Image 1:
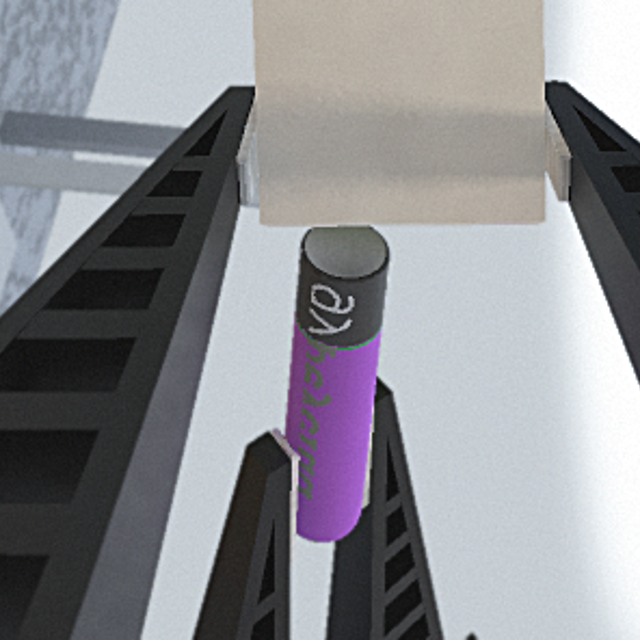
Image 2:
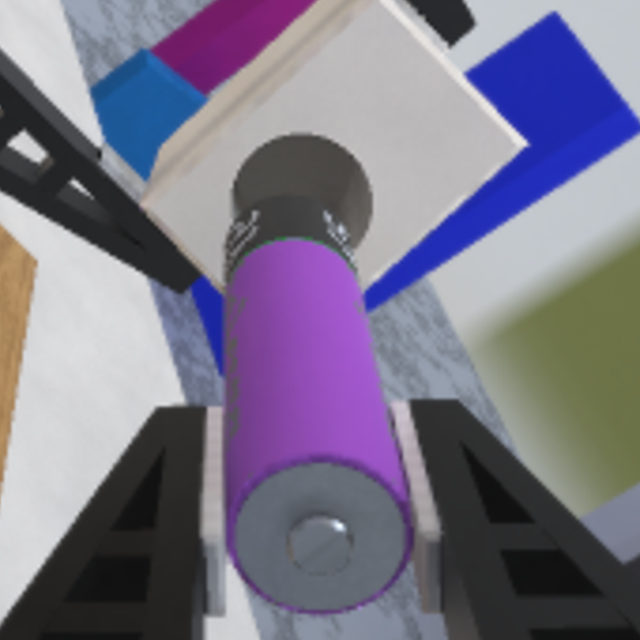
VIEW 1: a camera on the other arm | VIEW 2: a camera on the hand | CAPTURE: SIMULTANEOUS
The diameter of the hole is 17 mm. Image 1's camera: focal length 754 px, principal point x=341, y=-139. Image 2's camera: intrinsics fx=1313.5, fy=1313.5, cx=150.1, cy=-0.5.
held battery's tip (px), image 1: x=345, y=247
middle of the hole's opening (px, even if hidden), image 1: x=367, y=184
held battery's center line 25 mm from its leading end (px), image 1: x=332, y=378
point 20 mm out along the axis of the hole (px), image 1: x=370, y=308
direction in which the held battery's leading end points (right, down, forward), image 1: [0.08, -0.97, -0.21]
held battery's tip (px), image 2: x=287, y=252
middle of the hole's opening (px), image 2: x=301, y=203
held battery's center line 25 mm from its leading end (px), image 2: x=300, y=367
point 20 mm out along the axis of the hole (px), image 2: x=309, y=244
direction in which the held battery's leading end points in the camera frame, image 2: [0.05, -0.25, 0.97]
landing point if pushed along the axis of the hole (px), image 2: x=284, y=229
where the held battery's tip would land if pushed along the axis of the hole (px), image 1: x=343, y=181
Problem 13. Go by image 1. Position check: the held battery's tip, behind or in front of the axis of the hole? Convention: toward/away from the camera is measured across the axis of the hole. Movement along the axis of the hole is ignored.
behind
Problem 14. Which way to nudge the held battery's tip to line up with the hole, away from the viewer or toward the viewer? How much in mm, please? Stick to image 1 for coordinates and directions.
1.1 mm toward
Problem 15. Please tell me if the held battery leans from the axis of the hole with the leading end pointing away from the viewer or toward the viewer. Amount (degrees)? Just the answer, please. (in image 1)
9° toward
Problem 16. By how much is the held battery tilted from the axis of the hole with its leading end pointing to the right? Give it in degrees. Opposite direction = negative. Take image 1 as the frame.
6
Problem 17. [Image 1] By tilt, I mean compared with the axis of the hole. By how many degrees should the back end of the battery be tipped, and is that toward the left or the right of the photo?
6°, toward the right.
